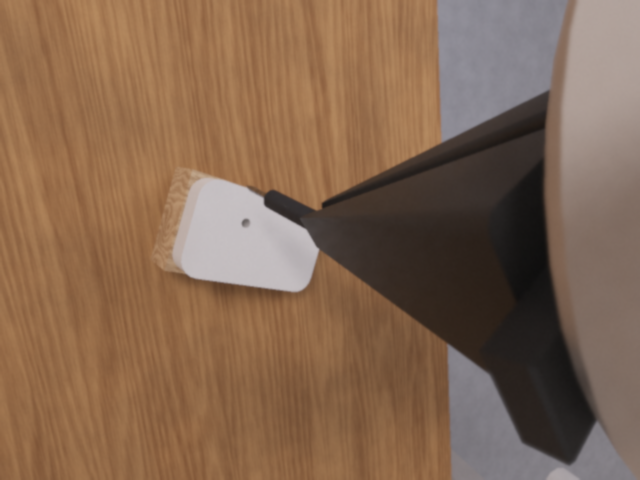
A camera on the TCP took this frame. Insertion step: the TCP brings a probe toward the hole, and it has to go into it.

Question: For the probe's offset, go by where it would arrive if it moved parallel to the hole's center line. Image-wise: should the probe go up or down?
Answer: Down

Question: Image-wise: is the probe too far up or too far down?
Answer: Too far up

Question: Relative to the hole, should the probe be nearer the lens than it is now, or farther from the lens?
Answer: Farther

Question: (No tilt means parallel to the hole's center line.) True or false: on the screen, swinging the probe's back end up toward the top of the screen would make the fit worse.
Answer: False

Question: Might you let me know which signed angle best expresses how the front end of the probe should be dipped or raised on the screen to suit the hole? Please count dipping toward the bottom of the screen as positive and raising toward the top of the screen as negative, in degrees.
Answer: +10°

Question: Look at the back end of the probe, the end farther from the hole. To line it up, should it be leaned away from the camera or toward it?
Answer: Toward it
